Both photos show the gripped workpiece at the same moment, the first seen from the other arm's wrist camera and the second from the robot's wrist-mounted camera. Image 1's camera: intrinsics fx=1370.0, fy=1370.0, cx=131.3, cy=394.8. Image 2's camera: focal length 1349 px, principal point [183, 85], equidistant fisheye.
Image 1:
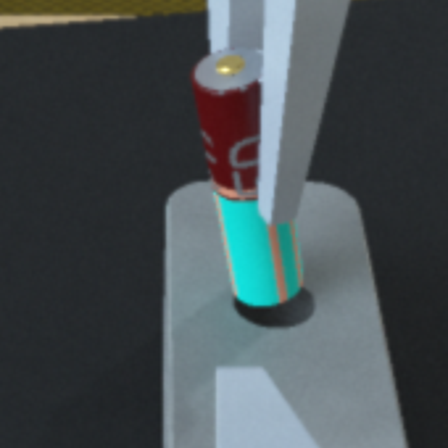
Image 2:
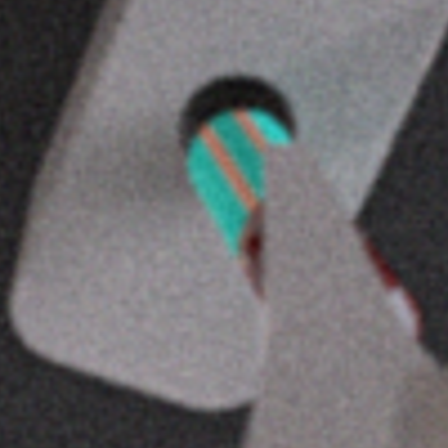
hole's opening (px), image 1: [274, 302]
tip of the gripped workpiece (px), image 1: [267, 283]
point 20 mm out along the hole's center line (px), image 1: [282, 218]
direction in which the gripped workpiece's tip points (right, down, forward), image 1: [0.20, 0.69, 0.69]
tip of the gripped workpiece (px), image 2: [238, 158]
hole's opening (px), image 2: [237, 129]
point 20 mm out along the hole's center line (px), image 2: [244, 188]
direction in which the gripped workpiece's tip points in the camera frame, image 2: [-0.22, -0.34, 0.91]
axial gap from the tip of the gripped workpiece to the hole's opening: 2.7 mm
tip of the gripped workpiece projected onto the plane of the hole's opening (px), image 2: [237, 150]
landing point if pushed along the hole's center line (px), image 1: [266, 293]
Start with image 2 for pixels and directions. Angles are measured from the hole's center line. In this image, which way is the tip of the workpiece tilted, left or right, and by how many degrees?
Left, 12 degrees
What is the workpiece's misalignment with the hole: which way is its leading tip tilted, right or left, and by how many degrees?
Left, 12 degrees
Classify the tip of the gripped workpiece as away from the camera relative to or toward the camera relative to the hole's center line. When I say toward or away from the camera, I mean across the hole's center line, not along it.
away
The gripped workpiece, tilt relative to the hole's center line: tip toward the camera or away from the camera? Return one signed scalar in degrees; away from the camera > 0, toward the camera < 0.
-2
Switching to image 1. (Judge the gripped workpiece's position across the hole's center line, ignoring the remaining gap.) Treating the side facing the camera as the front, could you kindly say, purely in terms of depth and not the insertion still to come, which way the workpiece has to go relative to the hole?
Toward the front
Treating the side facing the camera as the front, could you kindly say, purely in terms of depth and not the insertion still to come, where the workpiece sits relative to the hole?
Behind it
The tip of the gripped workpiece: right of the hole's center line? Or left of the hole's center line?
left
